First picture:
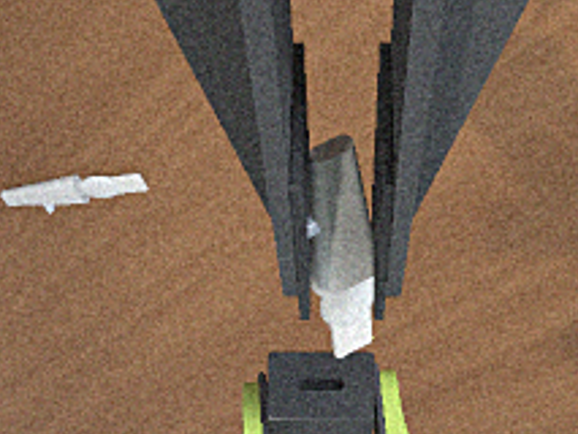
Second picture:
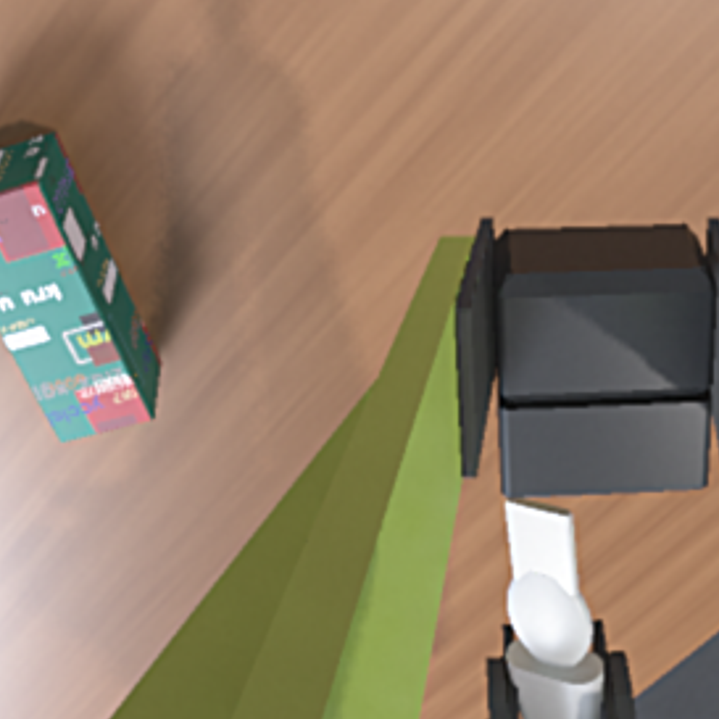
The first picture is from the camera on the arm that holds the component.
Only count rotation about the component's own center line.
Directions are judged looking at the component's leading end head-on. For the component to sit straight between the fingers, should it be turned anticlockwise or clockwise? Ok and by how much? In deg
Anticlockwise, 29°

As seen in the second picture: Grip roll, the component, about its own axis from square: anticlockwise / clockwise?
Clockwise

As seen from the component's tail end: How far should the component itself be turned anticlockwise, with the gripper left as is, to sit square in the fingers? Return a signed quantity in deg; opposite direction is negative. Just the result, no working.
-29
